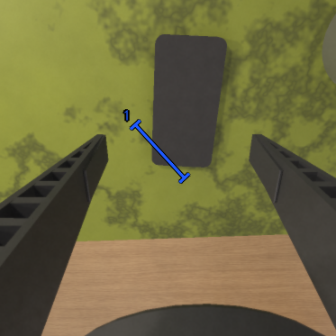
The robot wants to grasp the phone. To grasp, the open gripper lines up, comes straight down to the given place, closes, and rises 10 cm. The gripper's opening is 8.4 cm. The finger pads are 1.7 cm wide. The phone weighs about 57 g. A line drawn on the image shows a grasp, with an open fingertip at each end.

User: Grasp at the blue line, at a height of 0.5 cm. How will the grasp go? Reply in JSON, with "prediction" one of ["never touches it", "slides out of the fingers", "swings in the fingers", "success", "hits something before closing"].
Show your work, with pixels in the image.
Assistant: Open fingertips: (135, 124) and (184, 178)
Way in: clear.
The fingers overlap it by 0.3 cm from their tips.
They meet a corner or a slope.
That's too steep for friction to hold.
Answer: {"prediction": "slides out of the fingers"}
